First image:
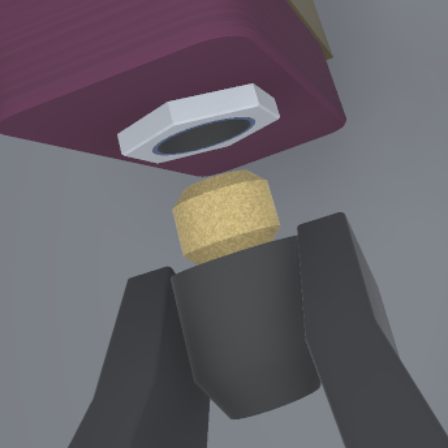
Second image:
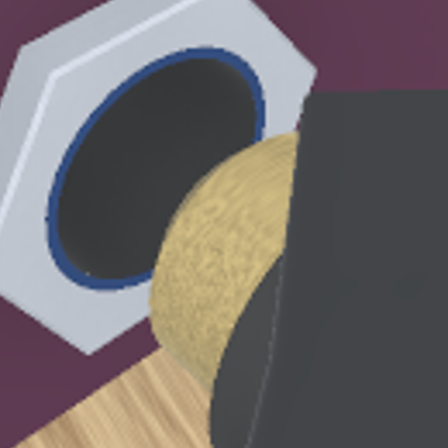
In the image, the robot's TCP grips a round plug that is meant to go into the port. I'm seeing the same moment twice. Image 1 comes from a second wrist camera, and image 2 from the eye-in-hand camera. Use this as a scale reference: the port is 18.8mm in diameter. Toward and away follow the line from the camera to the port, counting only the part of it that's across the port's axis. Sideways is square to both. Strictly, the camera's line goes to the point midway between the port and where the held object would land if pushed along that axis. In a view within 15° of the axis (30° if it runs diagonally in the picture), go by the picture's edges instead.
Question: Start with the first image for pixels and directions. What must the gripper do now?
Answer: It's lined up and straight, so push it straight in.

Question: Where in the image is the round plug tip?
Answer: (216, 181)

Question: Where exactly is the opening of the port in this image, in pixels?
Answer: (204, 136)

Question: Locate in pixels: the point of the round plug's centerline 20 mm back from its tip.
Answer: (245, 290)

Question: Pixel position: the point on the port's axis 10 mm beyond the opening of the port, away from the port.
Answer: (218, 187)

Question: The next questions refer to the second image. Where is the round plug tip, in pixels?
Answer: (229, 227)

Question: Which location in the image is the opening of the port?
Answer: (160, 168)

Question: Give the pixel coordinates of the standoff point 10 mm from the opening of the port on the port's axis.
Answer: (238, 235)

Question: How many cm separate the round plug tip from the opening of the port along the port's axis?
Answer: 0.89 cm

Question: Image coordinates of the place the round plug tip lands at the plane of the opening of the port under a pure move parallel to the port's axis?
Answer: (160, 168)

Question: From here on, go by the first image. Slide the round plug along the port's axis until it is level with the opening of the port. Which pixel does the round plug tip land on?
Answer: (204, 136)

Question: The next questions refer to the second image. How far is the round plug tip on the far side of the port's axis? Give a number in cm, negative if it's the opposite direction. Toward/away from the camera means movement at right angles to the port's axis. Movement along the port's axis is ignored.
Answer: 0.00
